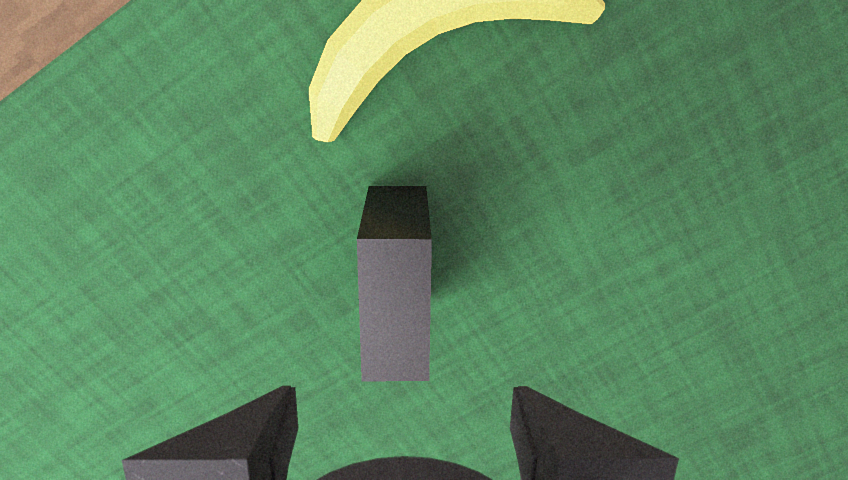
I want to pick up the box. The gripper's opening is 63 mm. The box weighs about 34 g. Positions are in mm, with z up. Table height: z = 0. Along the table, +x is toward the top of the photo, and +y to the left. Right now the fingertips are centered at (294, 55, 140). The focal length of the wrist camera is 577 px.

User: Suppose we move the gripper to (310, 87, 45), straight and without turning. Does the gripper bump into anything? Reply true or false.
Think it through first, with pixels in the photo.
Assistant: Path of the gripper's tip: (404, 407) to (331, 238)
Height above the table: 140 mm to 45 mm
After 72 mm, a finger hits the box at (427, 292).
Answer: true
